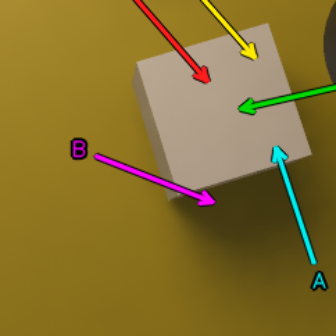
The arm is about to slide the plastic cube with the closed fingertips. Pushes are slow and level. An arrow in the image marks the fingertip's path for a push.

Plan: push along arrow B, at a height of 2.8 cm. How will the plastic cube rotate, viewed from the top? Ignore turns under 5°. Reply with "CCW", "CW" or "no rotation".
CCW

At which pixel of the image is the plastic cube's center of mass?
(215, 116)

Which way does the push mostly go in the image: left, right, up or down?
right
